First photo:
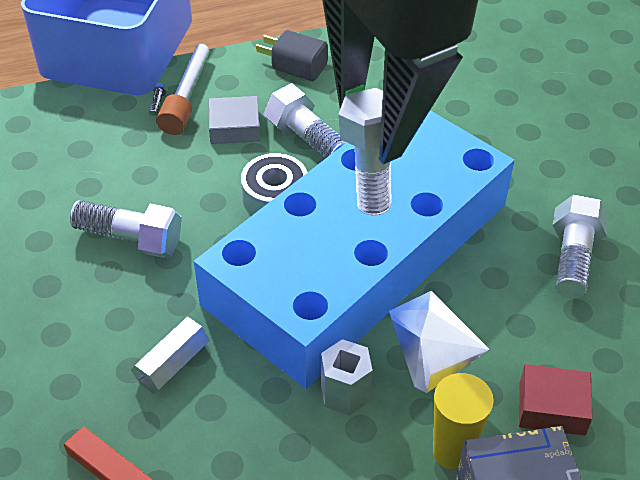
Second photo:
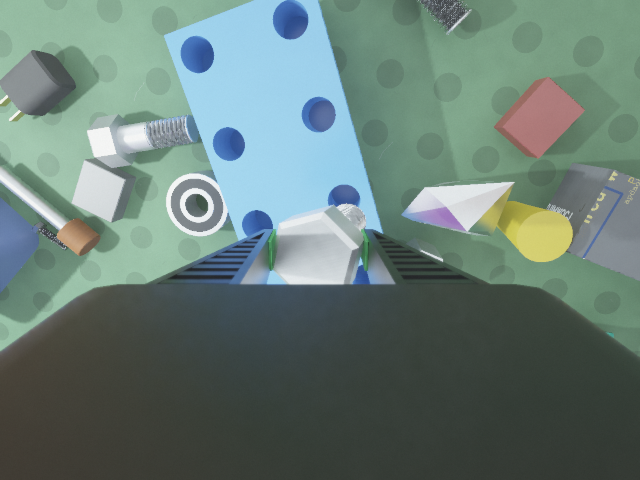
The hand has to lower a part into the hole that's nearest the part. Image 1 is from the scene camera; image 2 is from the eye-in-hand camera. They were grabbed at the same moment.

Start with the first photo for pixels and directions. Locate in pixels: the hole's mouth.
(371, 252)
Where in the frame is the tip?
(374, 205)
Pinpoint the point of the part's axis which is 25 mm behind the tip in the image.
(373, 170)
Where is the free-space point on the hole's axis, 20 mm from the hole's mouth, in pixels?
(372, 231)
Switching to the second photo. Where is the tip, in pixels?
(348, 221)
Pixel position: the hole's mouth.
(344, 200)
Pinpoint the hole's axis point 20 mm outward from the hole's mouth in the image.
(342, 206)
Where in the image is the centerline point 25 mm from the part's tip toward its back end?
(338, 232)
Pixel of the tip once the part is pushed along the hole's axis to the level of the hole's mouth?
(350, 204)
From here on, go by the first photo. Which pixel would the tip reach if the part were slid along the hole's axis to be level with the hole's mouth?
(370, 259)
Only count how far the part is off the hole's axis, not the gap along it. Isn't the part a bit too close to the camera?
Yes
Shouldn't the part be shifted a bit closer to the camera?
No
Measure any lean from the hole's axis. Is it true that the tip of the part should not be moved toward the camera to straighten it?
Yes
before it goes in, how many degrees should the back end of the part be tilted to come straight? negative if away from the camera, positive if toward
+8°
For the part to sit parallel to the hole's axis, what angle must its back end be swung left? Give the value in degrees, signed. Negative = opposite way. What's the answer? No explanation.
-5
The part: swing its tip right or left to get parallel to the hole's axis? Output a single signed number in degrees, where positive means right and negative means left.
-5
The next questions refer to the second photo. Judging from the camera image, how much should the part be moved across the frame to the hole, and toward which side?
4.2 mm toward the left
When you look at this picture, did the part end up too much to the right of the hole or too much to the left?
right
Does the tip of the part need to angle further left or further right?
Further left
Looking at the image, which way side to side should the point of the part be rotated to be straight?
Left
